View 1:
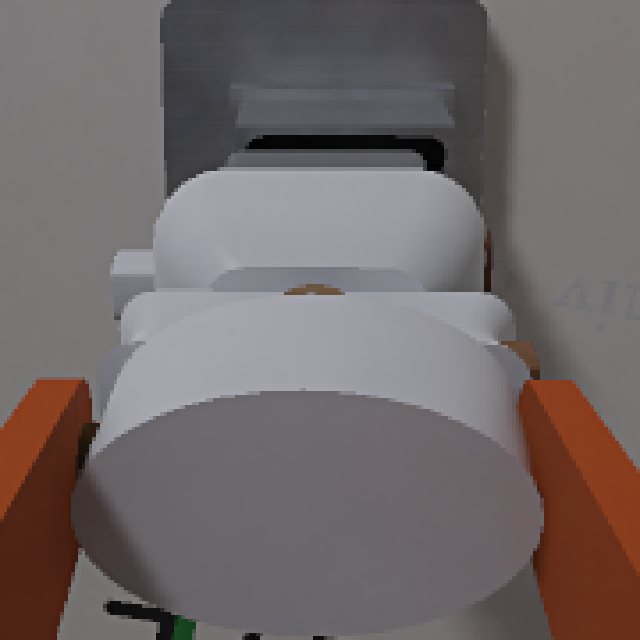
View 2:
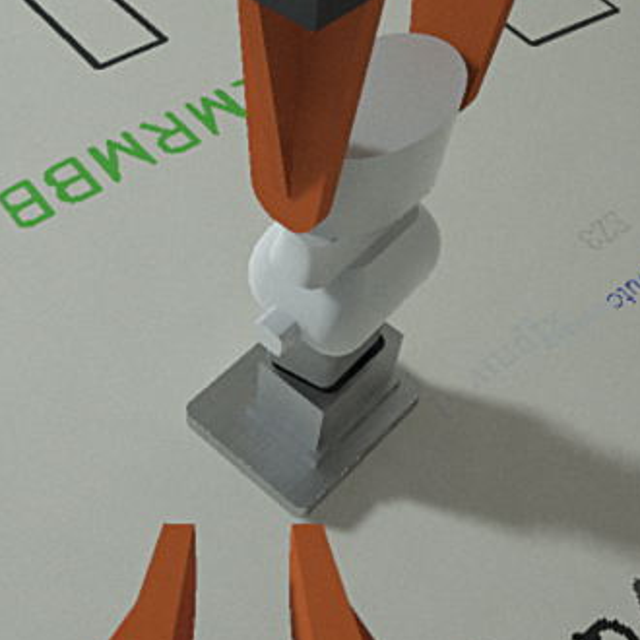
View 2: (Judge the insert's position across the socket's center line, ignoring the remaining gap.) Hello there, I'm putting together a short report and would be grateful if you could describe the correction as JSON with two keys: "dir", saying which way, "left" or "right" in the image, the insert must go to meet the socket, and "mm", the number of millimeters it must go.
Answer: {"dir": "right", "mm": 2}

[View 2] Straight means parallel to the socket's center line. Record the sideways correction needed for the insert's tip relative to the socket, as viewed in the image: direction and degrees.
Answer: Right, 2°

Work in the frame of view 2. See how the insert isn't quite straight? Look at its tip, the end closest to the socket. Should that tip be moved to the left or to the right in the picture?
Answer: Right

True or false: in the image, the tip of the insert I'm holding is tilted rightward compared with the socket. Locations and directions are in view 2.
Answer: False

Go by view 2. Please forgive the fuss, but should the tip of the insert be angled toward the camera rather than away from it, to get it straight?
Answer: Yes

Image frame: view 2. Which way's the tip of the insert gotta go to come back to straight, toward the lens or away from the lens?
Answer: Toward

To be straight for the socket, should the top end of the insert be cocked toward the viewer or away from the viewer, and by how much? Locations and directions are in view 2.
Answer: Away from the viewer, 3°

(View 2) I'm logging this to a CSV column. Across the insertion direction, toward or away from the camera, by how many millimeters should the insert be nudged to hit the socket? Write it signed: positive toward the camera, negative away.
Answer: -2
